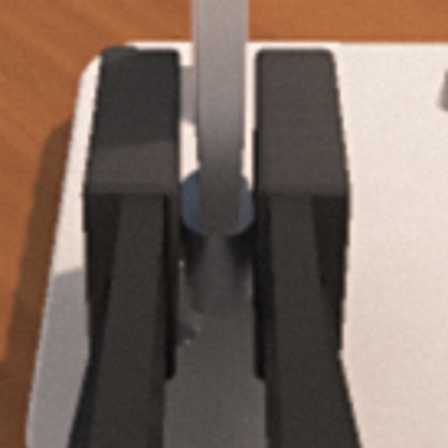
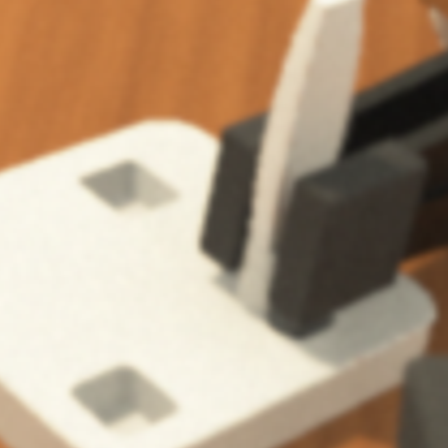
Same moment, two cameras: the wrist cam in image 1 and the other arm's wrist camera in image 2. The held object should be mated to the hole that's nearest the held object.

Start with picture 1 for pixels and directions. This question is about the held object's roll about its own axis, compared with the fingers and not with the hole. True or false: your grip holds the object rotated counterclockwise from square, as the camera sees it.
True

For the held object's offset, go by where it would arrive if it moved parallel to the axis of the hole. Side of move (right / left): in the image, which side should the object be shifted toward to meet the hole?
Left

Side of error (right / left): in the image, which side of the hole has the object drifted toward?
Right

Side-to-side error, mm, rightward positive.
5 mm

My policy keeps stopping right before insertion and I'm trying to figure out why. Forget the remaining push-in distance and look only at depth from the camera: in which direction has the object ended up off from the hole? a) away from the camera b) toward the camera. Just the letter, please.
a

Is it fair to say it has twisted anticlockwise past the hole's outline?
Yes
